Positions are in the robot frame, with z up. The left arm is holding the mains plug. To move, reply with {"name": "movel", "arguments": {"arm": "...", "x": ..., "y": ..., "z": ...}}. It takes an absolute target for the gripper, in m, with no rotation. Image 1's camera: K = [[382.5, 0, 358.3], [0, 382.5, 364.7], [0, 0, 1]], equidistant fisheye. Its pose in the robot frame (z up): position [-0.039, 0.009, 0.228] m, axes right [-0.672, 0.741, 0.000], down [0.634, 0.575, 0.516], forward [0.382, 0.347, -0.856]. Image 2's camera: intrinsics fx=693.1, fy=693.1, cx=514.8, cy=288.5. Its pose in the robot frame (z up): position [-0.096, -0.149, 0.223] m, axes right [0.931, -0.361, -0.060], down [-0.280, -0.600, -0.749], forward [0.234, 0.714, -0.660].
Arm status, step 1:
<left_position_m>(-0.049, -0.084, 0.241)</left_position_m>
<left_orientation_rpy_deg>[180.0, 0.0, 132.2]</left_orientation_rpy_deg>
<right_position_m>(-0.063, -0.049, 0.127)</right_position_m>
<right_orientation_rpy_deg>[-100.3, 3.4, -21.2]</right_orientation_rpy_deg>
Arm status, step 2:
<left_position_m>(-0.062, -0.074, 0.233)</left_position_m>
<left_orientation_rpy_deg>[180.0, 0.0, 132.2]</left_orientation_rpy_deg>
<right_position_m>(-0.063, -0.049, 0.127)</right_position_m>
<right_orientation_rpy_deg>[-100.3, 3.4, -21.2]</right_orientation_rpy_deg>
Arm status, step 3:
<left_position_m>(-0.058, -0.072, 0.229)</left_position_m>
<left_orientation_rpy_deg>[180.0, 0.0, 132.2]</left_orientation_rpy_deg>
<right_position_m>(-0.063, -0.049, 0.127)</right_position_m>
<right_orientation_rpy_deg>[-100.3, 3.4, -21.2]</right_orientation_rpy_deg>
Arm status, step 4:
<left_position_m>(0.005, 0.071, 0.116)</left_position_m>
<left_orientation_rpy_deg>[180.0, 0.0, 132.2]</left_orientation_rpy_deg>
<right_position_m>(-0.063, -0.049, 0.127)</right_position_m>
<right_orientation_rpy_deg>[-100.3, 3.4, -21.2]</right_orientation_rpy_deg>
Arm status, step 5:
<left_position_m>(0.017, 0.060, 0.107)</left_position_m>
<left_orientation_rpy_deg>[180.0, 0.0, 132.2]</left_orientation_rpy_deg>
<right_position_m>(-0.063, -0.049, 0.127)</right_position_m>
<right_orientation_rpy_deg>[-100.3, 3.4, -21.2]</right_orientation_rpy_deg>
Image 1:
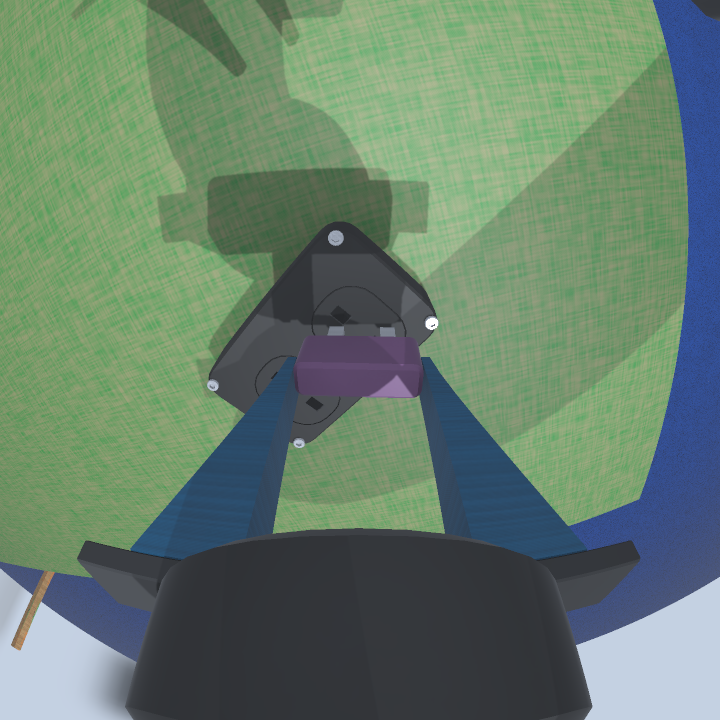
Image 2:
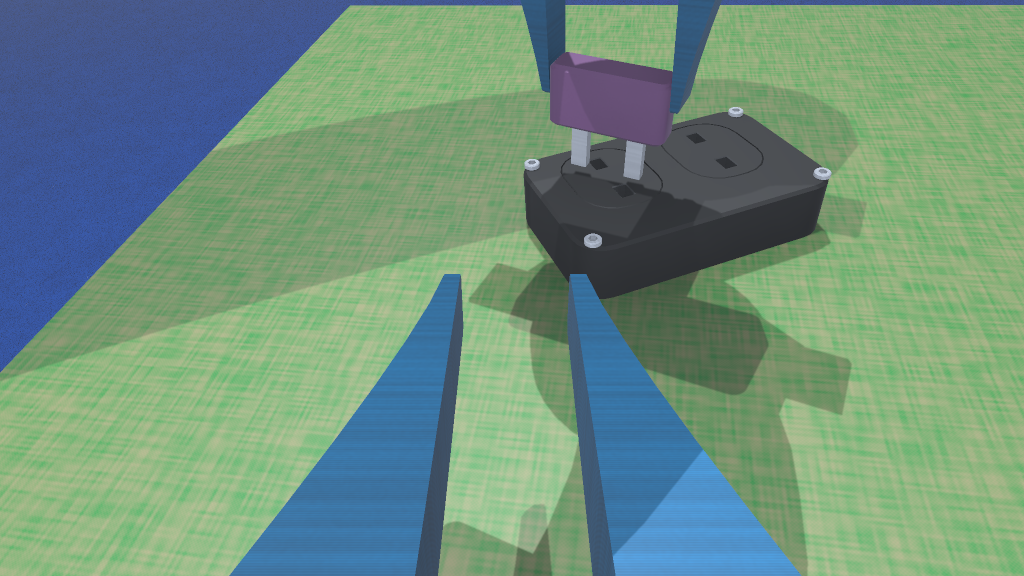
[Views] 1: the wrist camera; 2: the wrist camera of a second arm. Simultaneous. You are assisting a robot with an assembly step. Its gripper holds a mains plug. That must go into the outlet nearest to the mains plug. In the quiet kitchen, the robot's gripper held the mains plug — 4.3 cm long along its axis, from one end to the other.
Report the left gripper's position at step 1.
(-0.049, -0.084, 0.241)

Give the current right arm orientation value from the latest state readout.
[-100.3, 3.4, -21.2]

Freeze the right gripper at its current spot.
{"name": "movel", "arguments": {"arm": "right", "x": -0.063, "y": -0.049, "z": 0.127}}

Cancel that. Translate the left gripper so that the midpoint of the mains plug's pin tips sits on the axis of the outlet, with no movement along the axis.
{"name": "movel", "arguments": {"arm": "left", "x": 0.019, "y": 0.060, "z": 0.107}}
